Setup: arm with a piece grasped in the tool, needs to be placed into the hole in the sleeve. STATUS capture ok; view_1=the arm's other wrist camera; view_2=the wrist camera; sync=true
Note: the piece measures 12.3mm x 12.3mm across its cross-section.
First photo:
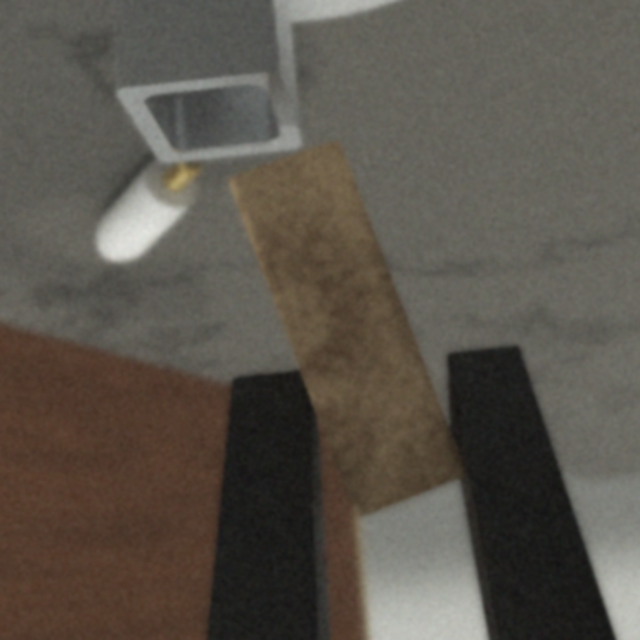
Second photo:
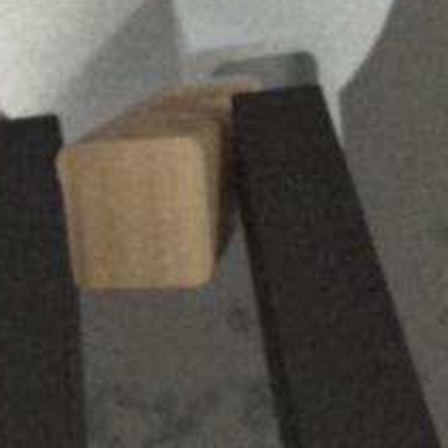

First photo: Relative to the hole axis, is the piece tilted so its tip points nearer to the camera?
Yes
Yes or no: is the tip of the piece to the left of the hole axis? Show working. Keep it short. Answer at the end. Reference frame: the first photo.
Tip at (288,173), hole at (216,121)
Gap along the axis ≈ 7.2 mm
Pushed straight in, it lands at (282,114)
Its miss has a component of 67.3 px to the right
Scale that way ≈ 9.17 px/mm
Offset = 67.3 / 9.17 = 7.3 mm
So: No
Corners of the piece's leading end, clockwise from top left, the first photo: (226,178), (340,137), (342,169), (241,205)
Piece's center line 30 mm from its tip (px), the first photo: (386,430)
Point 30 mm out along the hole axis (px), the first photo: (234,384)
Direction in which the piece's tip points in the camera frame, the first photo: [-0.36, -0.93, 0.03]
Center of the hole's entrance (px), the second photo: (268,108)
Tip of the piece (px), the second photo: (213,137)
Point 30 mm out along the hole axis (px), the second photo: (313,207)
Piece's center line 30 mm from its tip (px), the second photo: (153,195)
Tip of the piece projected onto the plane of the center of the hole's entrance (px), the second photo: (207,117)
